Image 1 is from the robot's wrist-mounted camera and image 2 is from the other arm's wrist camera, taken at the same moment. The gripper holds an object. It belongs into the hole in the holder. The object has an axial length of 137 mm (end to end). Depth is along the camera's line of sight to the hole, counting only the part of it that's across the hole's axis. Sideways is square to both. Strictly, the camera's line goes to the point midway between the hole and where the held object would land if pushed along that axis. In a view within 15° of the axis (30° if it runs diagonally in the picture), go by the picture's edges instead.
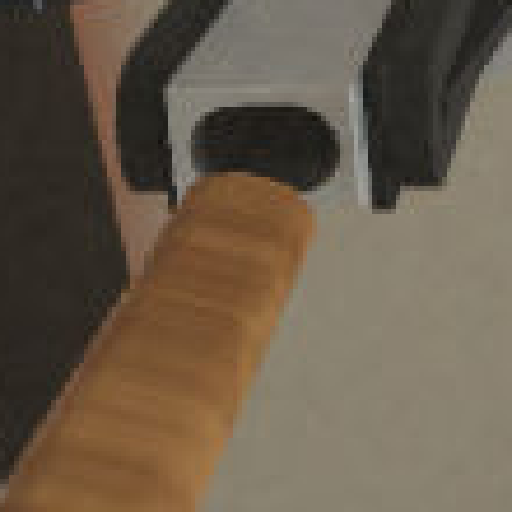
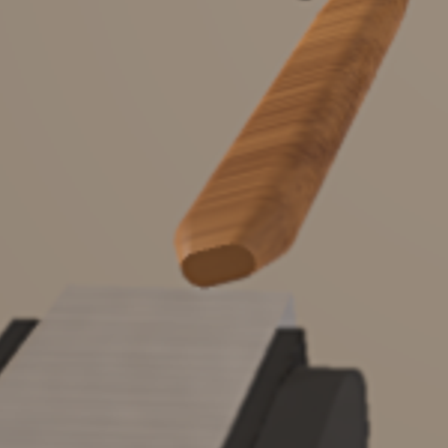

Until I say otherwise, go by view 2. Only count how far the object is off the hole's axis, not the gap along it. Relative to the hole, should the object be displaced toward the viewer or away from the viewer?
Toward the viewer
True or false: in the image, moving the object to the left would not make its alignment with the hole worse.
False
